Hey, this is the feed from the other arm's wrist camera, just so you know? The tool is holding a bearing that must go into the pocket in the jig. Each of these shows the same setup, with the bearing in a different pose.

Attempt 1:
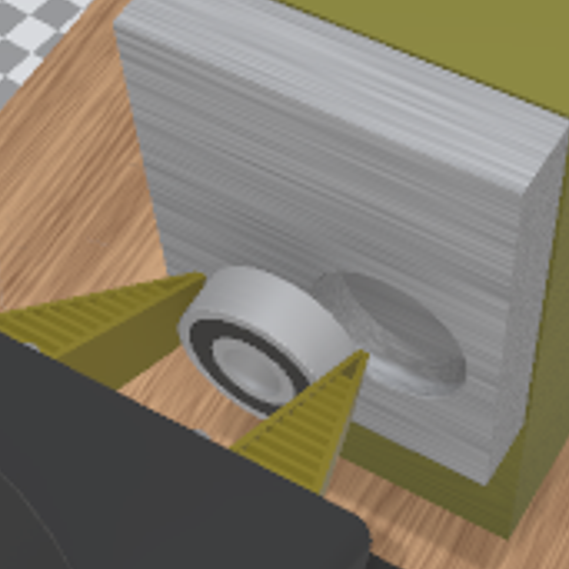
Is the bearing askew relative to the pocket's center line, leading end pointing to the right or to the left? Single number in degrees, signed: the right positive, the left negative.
0

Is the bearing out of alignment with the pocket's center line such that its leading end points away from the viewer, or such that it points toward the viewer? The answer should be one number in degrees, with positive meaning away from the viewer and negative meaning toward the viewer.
0
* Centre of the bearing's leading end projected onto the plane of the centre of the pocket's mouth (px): [311, 292]
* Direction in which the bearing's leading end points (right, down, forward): [0.51, -0.74, 0.44]
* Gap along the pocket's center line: 10.8 mm

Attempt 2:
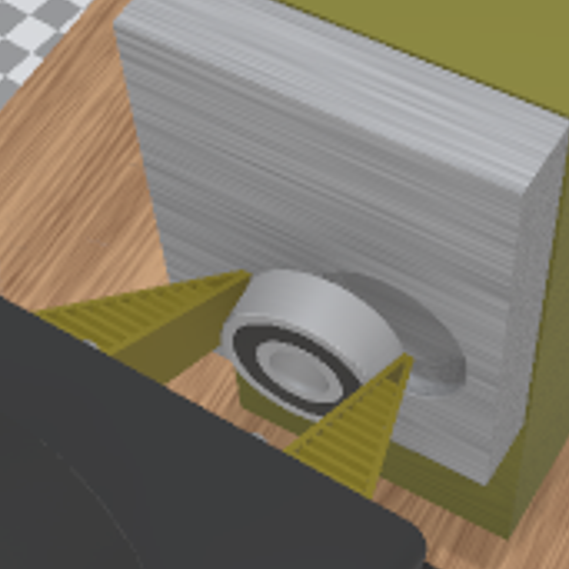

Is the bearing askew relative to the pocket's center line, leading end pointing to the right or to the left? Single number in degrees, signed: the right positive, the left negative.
-4
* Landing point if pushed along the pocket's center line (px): [337, 312]
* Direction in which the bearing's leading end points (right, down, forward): [0.44, -0.78, 0.44]
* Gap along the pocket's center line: 4.9 mm
